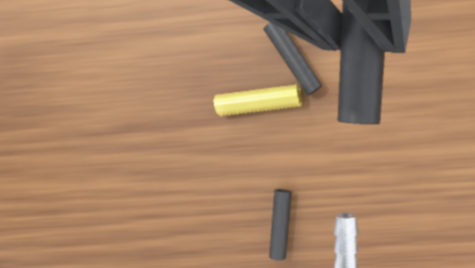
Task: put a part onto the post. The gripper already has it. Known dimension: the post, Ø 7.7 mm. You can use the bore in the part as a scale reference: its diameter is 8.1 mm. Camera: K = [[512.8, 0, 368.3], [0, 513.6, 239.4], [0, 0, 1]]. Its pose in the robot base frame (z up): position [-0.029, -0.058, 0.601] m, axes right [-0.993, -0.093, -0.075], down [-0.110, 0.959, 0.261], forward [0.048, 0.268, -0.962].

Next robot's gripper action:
Tilt the part's tail end 3 degrees left and 5 degrees to the near side, pivoting on its leading end. Shift the part 3 mm left and 1 mm to the near side. Then guide it straight on.

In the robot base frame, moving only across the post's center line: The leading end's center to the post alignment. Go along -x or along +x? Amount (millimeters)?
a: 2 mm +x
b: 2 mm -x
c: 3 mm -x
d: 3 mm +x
d

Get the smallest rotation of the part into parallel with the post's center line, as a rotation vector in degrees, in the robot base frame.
[-6, 0, 2]

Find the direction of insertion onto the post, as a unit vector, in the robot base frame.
[-0.07, 0.99, -0.11]

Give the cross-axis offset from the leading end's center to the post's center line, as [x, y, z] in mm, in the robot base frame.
[3.3, 0.3, 1.1]
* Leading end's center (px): (358, 122)
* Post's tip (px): (346, 215)
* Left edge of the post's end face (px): (336, 215)
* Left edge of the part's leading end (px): (337, 121)
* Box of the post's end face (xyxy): [336, 212, 356, 218]
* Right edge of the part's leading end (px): (380, 124)
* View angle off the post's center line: 71 degrees
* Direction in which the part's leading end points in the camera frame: [-0.06, 0.96, 0.28]
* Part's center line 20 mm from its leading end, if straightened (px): (359, 44)
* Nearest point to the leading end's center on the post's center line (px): (346, 123)
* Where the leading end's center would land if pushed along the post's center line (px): (357, 214)
